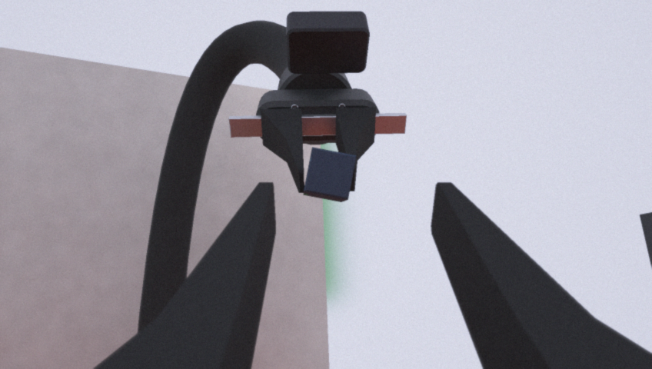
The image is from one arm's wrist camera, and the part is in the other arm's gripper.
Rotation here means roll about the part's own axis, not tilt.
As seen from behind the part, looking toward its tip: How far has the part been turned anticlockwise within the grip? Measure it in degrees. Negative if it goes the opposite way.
12

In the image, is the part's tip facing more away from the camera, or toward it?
Toward
